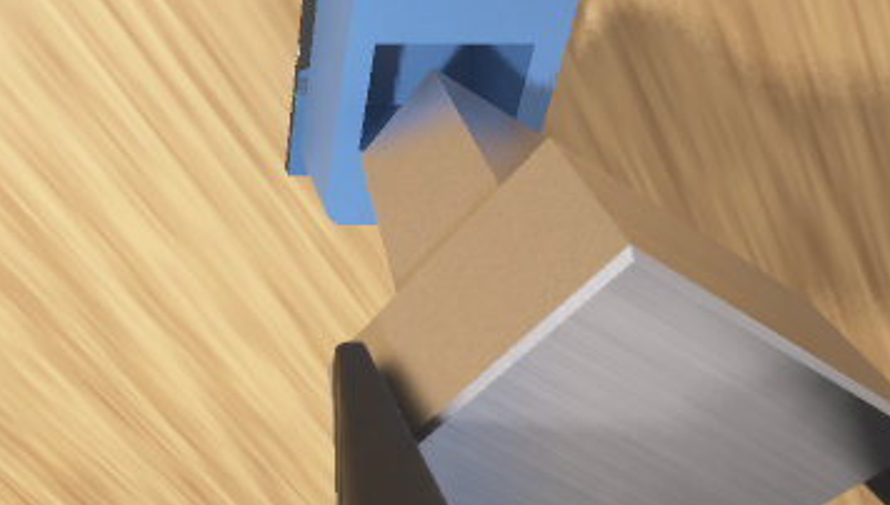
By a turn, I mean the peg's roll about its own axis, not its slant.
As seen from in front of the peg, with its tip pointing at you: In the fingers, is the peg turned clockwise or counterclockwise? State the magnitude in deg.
29 deg counterclockwise
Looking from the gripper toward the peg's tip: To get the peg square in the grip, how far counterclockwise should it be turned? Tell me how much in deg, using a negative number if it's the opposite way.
29
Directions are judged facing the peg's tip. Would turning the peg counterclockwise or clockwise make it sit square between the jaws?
Clockwise
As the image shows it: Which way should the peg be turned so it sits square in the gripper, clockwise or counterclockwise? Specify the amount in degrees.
29 deg counterclockwise
